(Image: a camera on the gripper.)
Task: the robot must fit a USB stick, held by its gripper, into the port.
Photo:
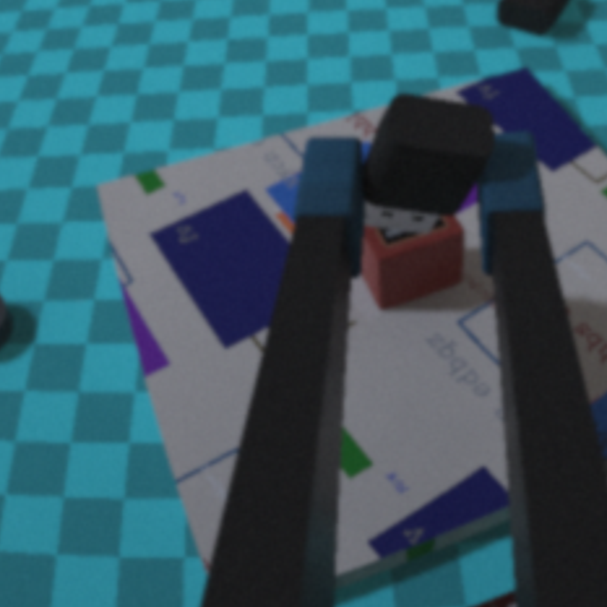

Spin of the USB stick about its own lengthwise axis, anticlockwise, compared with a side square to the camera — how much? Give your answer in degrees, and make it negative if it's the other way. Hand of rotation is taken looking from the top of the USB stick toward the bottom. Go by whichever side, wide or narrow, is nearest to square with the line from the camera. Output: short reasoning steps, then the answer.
Across its bottom, its midline runs from (362, 214) to (429, 223)
Square to the camera, that would run from (365, 203) to (426, 233)
So it's rolled about 20° anticlockwise
Answer: 20
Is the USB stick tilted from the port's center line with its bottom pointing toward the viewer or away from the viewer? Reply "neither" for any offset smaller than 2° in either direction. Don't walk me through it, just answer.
away
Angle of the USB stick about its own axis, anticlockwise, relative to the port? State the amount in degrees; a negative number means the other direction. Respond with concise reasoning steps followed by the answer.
Across its bottom, its midline runs from (362, 214) to (429, 223)
Matched to the port, that would run from (364, 227) to (426, 210)
So it's rolled about 24° clockwise
Answer: -24
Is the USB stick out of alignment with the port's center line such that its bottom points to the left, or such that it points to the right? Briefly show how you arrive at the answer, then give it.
Bottom at (396, 218)
30 mm back along its center line: (438, 131)
If it were straight, that would be at (394, 85)
The difference has a component of 43.7 px to the right
At about 6.61 px/mm, that's 43.7 / 6.61 = 6.6 mm
Its top leans asin(6.6 / 30) = 13° that way, so its bottom points to the left
Answer: left
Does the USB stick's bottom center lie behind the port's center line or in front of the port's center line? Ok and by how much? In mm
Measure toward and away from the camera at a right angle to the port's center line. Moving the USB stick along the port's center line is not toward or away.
in front, 7.3 mm
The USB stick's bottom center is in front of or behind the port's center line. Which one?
in front
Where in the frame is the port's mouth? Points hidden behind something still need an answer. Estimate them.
(411, 227)
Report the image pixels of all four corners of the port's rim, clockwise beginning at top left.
(377, 228), (435, 209), (446, 226), (386, 245)
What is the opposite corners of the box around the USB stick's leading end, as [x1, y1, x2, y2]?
[362, 202, 429, 234]
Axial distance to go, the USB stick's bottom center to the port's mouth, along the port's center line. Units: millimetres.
10.2 mm
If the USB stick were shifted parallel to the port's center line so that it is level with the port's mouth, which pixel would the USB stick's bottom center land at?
(396, 256)
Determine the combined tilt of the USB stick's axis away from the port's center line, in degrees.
21°
